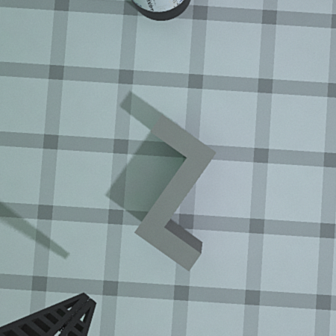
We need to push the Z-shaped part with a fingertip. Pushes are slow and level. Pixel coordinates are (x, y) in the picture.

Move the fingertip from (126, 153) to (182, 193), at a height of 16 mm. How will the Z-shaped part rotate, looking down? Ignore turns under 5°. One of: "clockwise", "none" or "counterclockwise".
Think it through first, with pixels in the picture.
In the picture, it goes mostly right.
The center of mass is at (177, 190).
The push's line passes through the center of mass.
Pushing right, through the center of mass, slides it with almost no turn.
Answer: none
